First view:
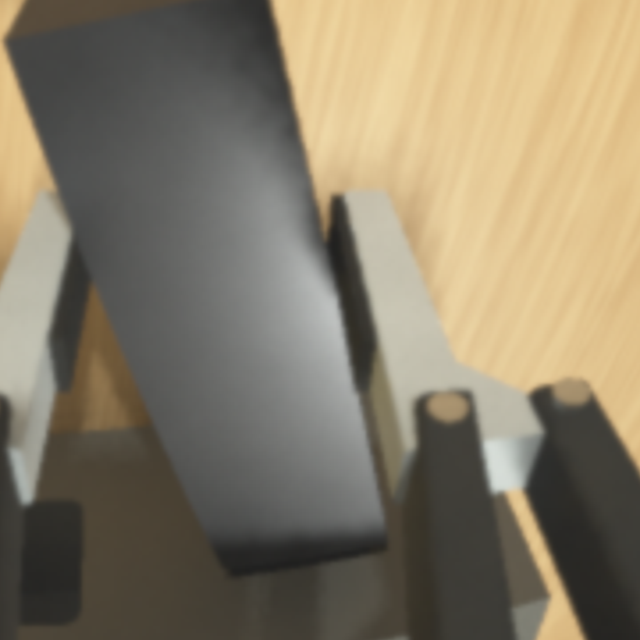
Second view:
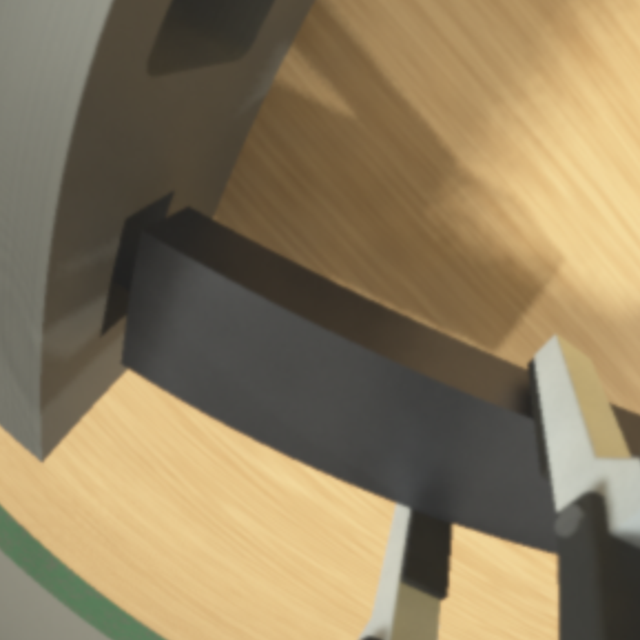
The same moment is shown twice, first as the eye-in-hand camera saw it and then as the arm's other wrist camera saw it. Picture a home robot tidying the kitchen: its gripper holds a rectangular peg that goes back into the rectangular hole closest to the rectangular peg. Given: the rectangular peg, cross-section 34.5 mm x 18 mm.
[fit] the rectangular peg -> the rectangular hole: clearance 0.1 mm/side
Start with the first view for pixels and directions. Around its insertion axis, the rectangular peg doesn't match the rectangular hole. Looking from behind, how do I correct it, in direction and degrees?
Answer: Counter-clockwise by 5°
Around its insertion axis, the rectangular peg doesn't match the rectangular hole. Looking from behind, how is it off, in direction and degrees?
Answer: Clockwise by 5°
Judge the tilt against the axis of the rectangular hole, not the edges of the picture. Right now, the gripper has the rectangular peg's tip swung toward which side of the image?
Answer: Right
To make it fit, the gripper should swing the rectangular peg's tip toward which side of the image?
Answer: Left
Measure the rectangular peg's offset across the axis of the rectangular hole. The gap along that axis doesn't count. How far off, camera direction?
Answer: 1.7 mm too close to the camera.
